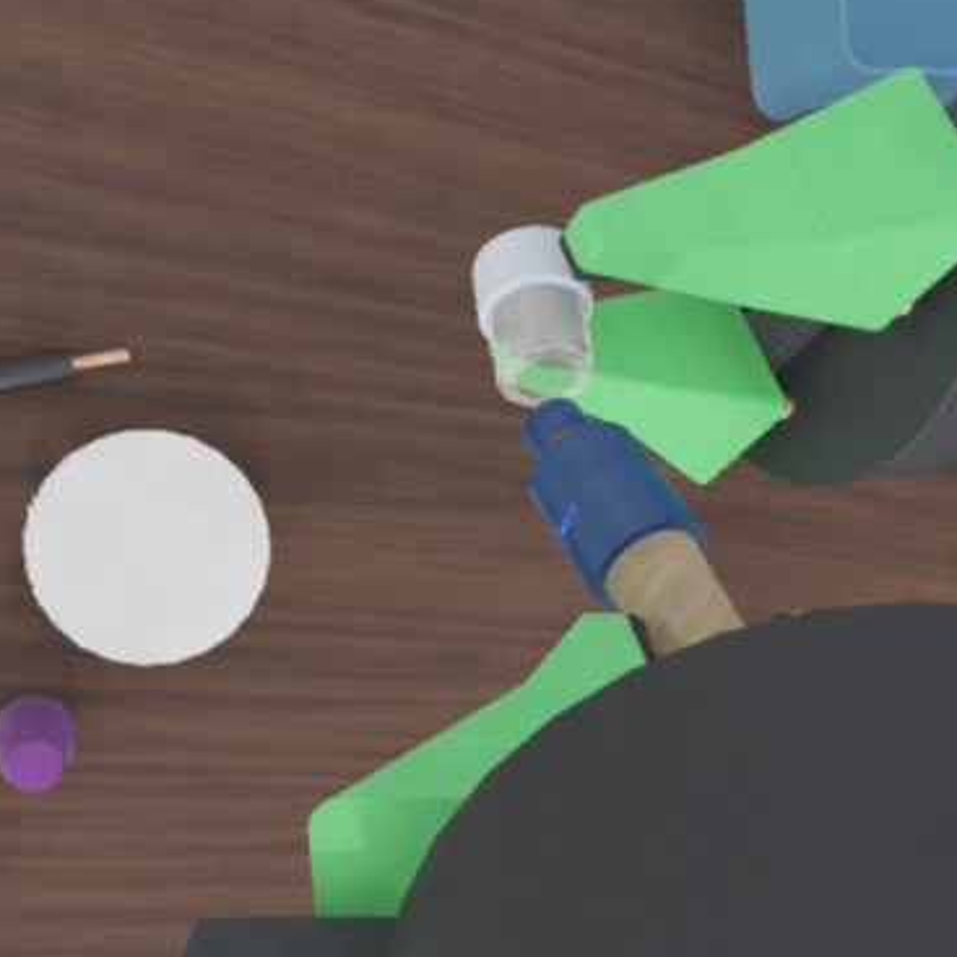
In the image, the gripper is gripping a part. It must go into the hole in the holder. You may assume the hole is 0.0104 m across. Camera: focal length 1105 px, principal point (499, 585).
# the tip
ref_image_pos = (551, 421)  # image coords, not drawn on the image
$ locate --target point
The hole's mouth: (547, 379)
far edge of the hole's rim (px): (550, 397)

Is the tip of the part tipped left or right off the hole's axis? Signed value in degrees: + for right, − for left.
-18

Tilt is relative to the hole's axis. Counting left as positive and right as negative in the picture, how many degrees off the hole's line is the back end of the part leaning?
-18°

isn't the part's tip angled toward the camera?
no
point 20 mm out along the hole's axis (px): (564, 486)
